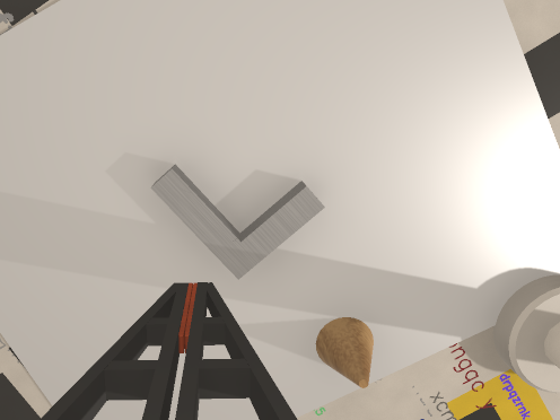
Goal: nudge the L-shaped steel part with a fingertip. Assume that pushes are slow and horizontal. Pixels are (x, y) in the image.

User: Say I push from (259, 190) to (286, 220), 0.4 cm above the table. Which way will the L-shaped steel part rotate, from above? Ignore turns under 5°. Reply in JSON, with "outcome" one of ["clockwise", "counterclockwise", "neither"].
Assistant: {"outcome": "clockwise"}
